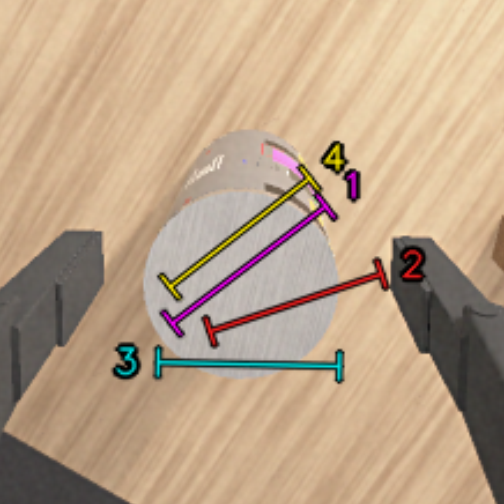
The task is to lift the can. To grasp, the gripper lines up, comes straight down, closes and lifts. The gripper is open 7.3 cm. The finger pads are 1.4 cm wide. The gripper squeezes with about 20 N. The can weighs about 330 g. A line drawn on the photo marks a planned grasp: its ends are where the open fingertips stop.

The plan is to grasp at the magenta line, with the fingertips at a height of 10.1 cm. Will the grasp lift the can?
Yes
